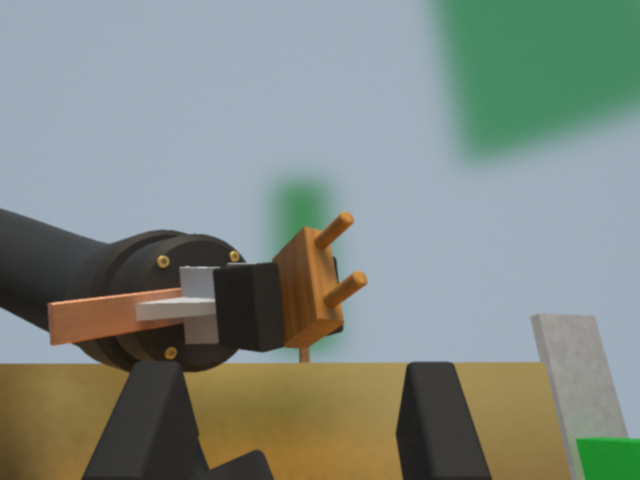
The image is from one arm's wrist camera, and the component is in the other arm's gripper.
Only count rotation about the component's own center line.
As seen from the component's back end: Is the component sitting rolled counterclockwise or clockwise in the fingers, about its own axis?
Counterclockwise
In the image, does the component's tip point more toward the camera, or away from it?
Toward
